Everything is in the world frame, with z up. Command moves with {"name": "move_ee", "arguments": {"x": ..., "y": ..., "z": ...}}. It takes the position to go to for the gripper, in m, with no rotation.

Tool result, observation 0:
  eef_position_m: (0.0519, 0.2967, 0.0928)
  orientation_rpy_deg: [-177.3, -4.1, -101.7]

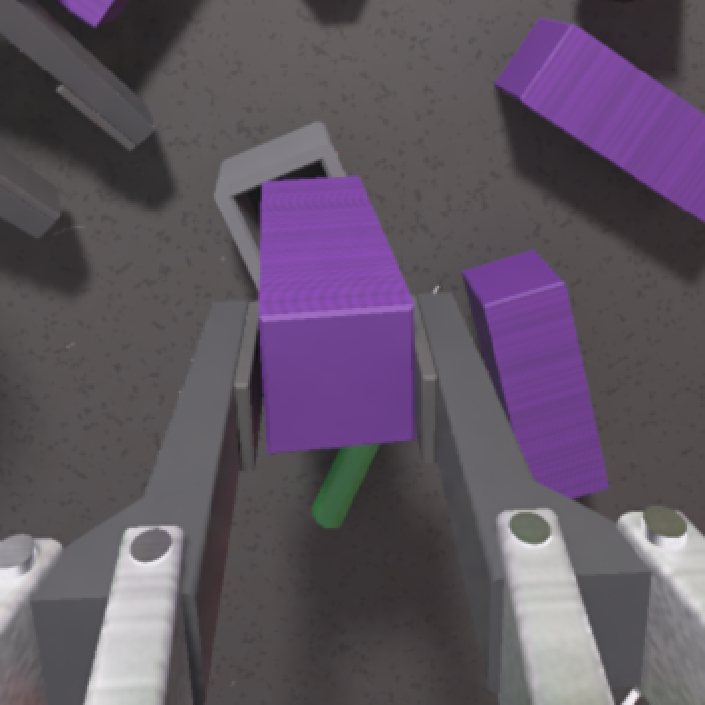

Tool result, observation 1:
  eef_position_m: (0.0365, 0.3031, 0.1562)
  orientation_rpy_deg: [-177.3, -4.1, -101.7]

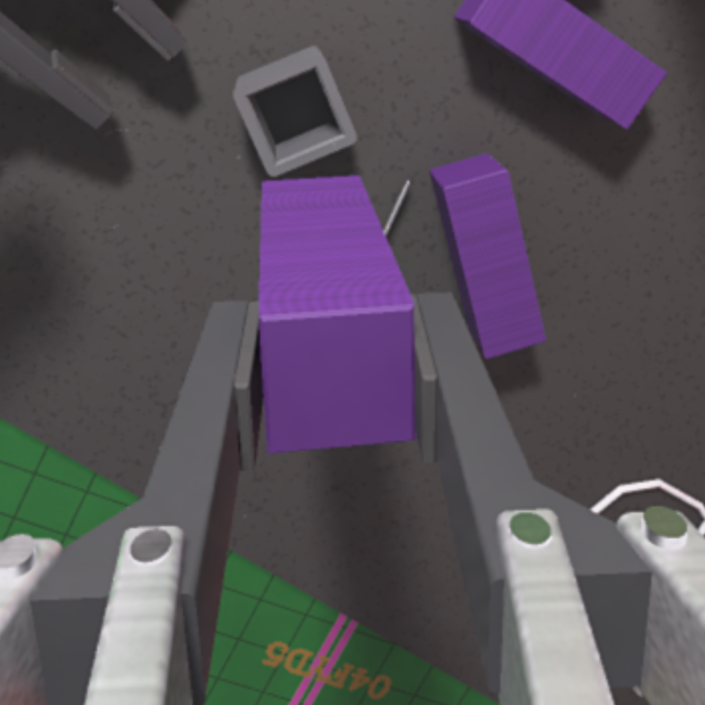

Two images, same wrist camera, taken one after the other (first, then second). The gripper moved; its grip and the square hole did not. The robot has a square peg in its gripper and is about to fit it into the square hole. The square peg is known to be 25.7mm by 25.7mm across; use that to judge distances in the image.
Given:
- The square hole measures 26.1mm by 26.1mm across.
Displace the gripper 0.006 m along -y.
{"name": "move_ee", "arguments": {"x": 0.0365, "y": 0.2971, "z": 0.1562}}
